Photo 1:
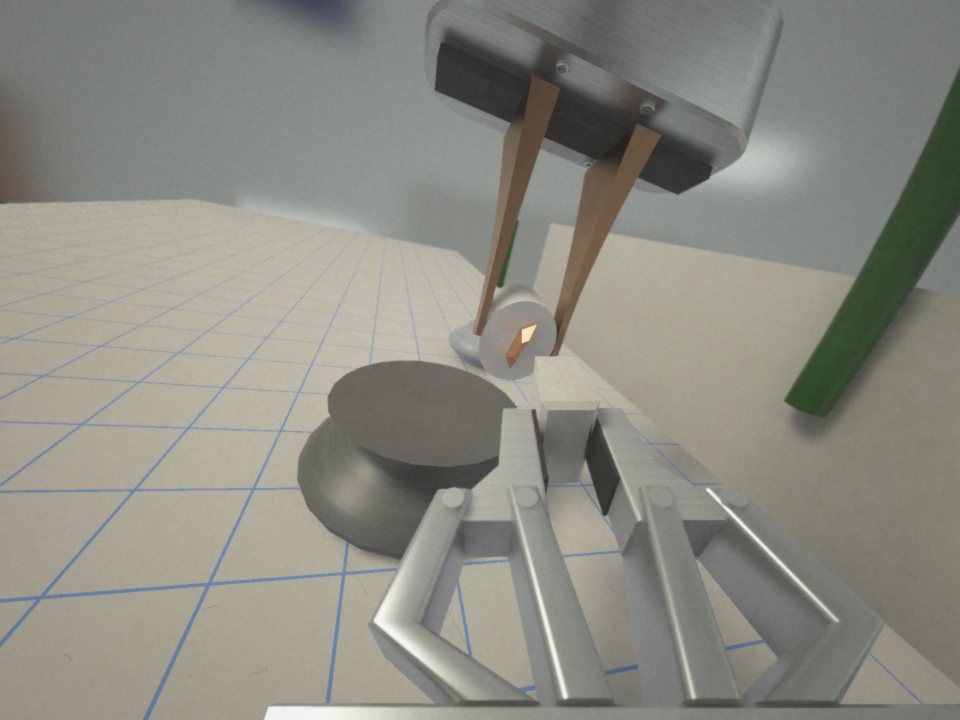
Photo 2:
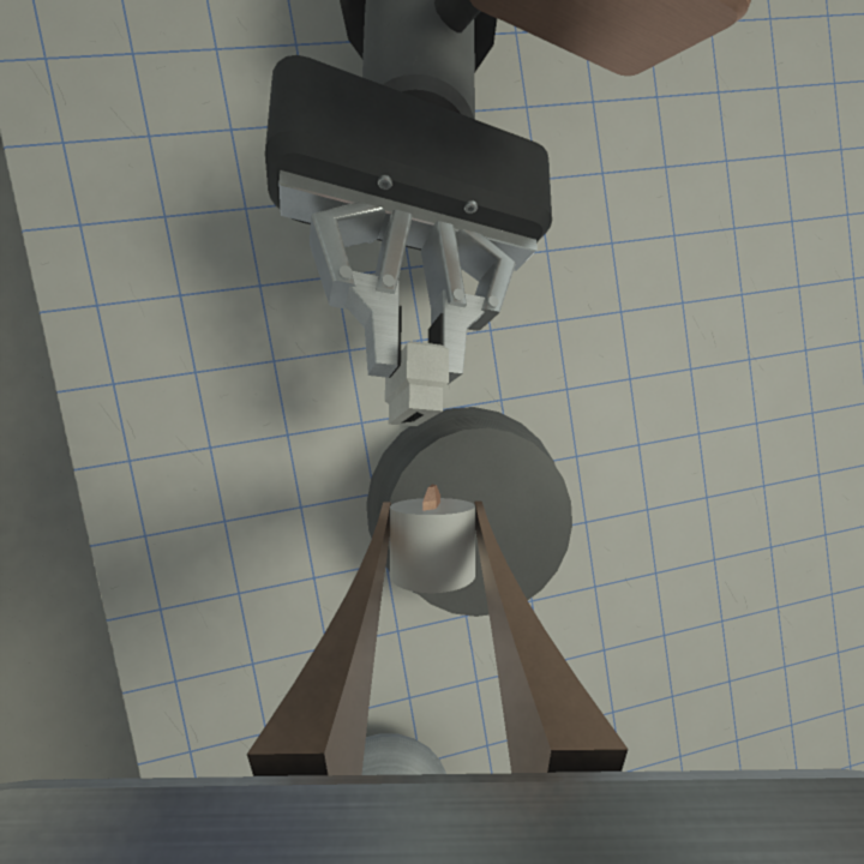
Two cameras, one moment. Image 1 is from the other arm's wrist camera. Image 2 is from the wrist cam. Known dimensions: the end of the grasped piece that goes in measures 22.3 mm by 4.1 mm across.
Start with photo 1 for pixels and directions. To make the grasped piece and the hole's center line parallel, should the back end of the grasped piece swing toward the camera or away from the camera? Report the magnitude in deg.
toward, 7 degrees
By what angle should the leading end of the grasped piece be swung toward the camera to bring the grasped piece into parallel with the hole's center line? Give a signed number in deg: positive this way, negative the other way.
-7
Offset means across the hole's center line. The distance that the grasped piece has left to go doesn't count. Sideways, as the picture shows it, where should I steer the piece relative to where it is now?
Further right
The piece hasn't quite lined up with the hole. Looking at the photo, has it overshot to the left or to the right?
It has overshot to the left.
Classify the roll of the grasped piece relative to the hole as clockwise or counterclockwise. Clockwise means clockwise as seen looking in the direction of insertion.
counterclockwise
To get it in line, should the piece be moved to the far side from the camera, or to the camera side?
To the far side from the camera, 3 mm.
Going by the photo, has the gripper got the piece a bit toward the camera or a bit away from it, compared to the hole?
A bit toward the camera, 3 mm.
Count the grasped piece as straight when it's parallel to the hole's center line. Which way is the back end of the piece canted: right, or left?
It's canted left.
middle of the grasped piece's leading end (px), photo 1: [520, 350]
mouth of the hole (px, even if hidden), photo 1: [549, 393]
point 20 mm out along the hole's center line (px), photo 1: [540, 359]
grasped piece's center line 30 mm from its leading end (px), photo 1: [510, 323]
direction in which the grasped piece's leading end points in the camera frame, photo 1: [0.05, 0.46, -0.89]
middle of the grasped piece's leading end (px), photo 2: [432, 485]
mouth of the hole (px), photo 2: [413, 418]
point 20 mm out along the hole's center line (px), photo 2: [412, 471]
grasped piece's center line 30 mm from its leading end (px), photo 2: [432, 567]
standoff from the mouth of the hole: 25 mm
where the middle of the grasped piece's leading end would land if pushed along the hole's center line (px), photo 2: [433, 419]
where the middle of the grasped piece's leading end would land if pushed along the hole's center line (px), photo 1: [527, 391]
